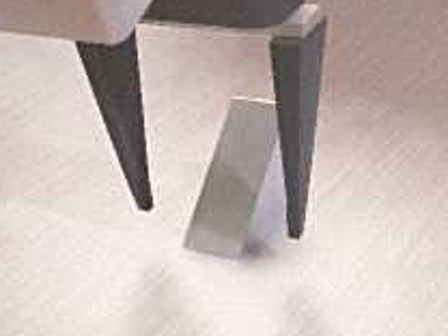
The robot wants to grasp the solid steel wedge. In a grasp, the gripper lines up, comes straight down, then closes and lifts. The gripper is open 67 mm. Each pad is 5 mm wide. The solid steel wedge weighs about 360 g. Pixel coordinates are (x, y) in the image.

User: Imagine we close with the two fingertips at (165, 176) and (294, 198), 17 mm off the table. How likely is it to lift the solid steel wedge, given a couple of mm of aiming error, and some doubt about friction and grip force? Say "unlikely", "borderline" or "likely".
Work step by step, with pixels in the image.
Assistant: Way in: clear.
The fingers overlap it by 12 mm from their tips.
Width at the pads: 28 mm
Once gripped, the pads press on it about 5° from head-on.
Weight: about 360 g
Center of mass: (246, 180), 8 mm horizontally from the middle of where it's gripped
The pads can hold that.
Answer: likely
